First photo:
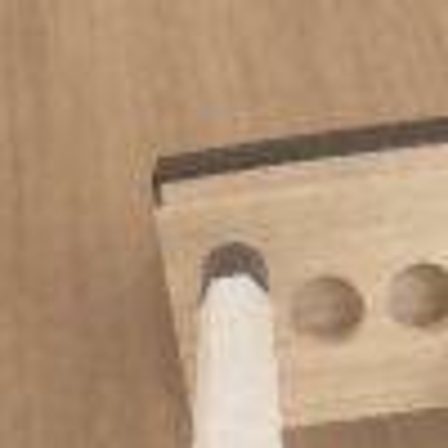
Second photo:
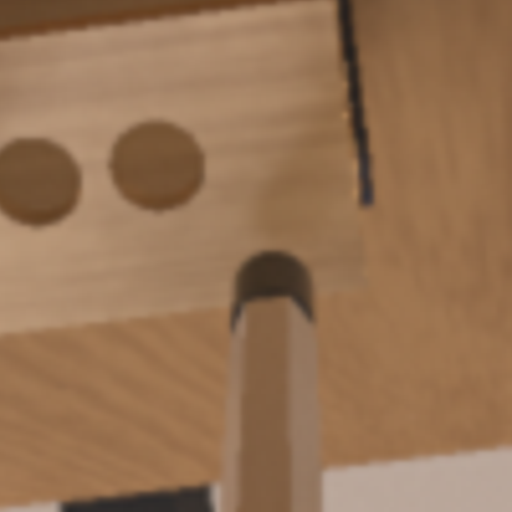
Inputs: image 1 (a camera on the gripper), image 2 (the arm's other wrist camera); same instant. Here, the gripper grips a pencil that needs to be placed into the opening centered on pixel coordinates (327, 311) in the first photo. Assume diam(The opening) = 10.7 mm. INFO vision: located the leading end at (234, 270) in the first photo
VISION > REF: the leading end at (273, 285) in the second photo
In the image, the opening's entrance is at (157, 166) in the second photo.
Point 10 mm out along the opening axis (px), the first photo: (332, 329)
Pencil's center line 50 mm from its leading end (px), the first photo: (236, 421)
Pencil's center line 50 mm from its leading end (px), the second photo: (271, 490)
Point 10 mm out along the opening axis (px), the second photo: (151, 202)
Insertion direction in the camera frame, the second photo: [0.01, -0.48, 0.88]
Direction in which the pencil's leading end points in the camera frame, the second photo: [0.01, -0.39, 0.92]
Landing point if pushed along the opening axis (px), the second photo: (274, 240)
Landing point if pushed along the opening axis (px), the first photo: (234, 253)
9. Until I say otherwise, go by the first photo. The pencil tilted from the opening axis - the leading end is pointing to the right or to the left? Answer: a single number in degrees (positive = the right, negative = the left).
0
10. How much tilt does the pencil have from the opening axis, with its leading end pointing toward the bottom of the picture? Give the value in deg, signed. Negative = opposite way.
-5
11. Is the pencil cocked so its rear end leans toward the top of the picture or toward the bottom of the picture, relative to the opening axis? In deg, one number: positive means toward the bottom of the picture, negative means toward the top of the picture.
5
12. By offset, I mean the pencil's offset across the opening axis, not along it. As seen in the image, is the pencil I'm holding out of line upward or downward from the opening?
upward
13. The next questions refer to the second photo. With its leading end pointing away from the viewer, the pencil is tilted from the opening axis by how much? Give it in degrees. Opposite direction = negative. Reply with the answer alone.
5
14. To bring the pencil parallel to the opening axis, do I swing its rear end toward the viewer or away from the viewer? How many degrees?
Away, 5°
